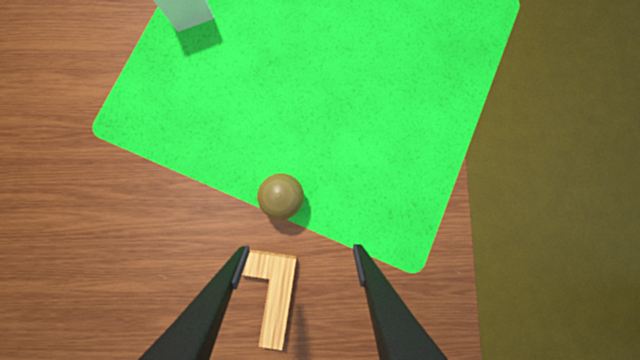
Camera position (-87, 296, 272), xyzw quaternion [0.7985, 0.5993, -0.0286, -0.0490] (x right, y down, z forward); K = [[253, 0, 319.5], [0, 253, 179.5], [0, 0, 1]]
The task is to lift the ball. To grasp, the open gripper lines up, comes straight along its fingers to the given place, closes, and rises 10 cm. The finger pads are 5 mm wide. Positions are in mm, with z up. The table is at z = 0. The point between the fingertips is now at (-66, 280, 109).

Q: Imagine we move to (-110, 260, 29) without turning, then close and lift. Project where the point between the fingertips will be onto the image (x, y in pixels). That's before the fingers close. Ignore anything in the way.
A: (274, 195)

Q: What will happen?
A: It's held firmly, and lifts cleanly.
